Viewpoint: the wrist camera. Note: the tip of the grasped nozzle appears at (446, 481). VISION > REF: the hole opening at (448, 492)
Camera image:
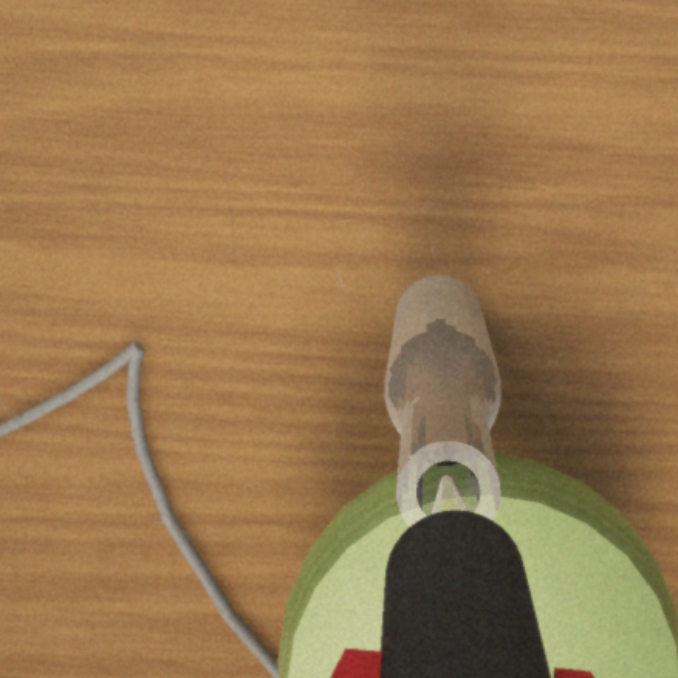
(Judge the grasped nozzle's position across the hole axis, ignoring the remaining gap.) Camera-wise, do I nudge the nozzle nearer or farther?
farther
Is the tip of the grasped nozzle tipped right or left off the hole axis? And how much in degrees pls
Left, 1°
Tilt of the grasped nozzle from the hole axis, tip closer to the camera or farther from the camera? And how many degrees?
Closer, 1°
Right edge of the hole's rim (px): (480, 491)
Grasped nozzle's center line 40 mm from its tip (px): (461, 649)
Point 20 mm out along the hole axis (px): (452, 559)
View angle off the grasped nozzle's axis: 26°
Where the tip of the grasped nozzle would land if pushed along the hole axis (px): (446, 471)
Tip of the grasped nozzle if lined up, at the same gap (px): (448, 503)
